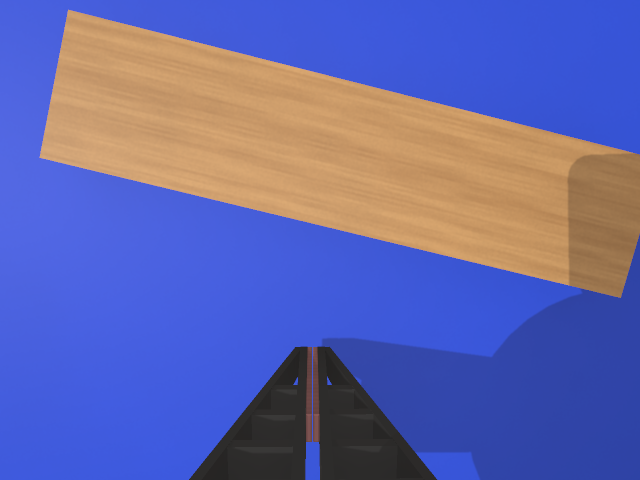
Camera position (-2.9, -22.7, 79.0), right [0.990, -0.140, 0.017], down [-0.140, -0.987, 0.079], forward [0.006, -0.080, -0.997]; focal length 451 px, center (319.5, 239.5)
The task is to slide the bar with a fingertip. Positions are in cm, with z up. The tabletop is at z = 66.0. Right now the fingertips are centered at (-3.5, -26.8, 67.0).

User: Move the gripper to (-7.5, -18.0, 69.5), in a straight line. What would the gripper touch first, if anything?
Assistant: Nothing
